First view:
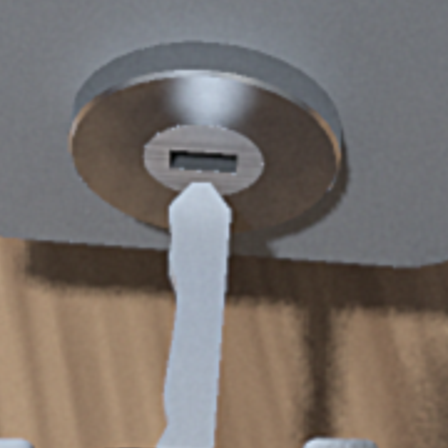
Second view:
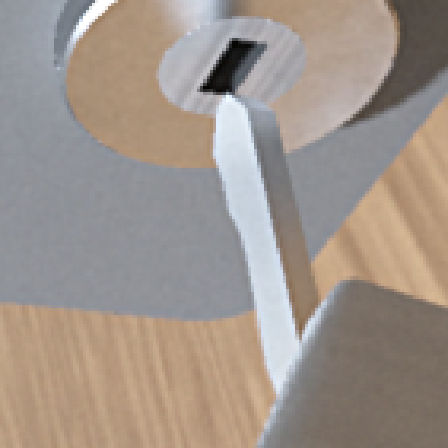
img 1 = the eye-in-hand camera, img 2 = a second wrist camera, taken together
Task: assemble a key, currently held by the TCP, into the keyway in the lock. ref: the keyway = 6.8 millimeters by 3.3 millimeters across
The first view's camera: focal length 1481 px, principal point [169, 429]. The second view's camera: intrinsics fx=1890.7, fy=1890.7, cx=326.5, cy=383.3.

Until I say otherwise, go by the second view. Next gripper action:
It's lined up and straight, so guide it straight in.

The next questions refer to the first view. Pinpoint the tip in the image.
[201, 190]

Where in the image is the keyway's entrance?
[203, 161]

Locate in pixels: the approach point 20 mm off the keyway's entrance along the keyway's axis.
[188, 336]

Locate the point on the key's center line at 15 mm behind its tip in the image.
[190, 322]

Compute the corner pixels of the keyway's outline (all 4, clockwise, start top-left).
[169, 149], [238, 153], [236, 173], [169, 168]

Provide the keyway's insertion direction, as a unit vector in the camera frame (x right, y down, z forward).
[0.08, -0.90, 0.42]

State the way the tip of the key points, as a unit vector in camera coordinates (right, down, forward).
[0.08, -0.90, 0.42]

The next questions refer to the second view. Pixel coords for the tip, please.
[236, 103]

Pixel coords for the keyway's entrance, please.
[232, 67]

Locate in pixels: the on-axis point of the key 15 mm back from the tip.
[272, 259]

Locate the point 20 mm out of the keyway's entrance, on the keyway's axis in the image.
[278, 275]

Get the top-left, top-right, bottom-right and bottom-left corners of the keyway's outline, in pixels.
[231, 36], [269, 43], [233, 97], [196, 91]

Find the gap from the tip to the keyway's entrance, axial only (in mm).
4

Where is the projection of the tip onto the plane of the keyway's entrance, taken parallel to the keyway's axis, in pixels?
[228, 66]

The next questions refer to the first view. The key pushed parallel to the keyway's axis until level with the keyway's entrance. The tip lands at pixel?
[203, 159]

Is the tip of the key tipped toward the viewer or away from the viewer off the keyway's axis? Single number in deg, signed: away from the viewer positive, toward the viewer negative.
0.0
